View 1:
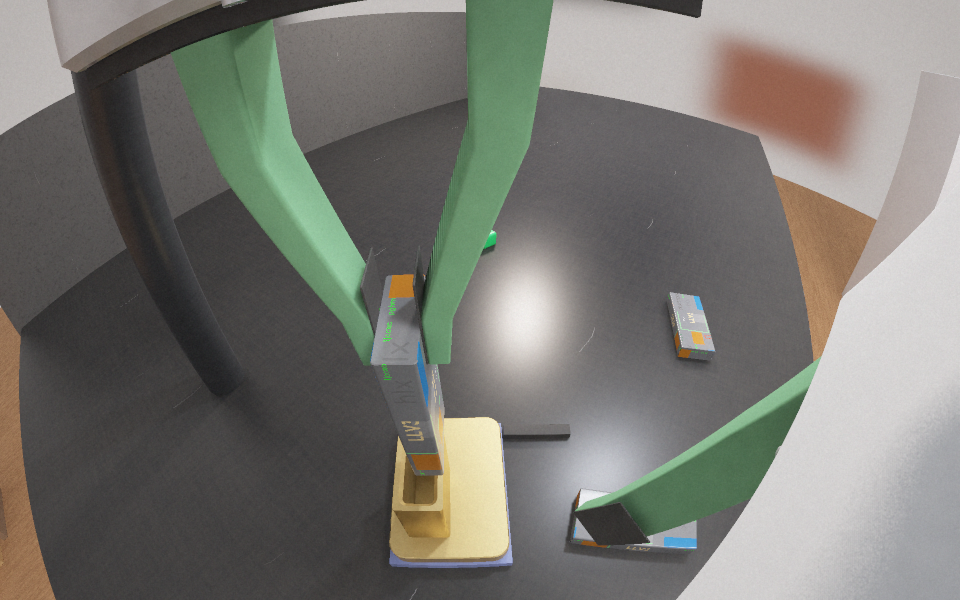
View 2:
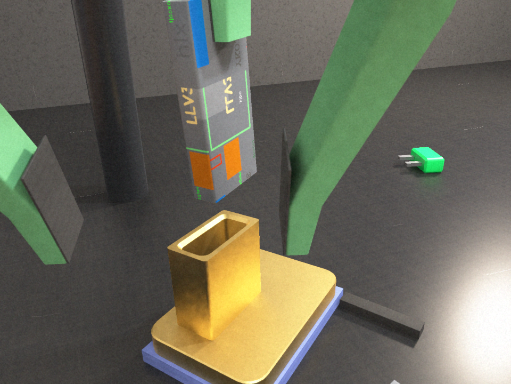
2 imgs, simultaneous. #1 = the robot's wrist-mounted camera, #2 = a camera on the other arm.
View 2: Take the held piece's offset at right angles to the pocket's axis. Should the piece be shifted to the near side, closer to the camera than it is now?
No

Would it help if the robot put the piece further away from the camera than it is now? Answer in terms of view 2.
Yes

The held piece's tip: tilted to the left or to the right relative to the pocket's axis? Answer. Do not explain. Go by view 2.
Right

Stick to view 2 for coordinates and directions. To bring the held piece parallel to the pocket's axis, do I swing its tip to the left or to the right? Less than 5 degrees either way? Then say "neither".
neither

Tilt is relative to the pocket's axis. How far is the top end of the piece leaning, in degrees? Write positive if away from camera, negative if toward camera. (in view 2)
-4°

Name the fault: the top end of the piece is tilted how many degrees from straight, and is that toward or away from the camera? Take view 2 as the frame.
4 degrees toward the camera

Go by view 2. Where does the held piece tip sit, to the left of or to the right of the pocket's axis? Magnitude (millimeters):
Right, 8 mm

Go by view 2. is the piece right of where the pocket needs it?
yes
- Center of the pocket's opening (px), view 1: (419, 468)
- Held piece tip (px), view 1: (429, 439)
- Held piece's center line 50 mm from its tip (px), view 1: (415, 381)
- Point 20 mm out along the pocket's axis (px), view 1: (413, 450)
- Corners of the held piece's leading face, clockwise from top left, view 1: (417, 406), (444, 405), (443, 475), (414, 475)
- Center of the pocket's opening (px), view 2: (215, 232)
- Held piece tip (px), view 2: (227, 184)
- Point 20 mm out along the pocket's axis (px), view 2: (213, 199)
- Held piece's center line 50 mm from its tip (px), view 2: (215, 84)
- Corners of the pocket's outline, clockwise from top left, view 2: (179, 246), (225, 214), (248, 221), (204, 254)
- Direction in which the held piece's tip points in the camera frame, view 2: [0.07, 0.88, 0.47]
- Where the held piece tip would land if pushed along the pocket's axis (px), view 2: (230, 236)
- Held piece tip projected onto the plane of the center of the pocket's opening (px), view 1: (436, 467)
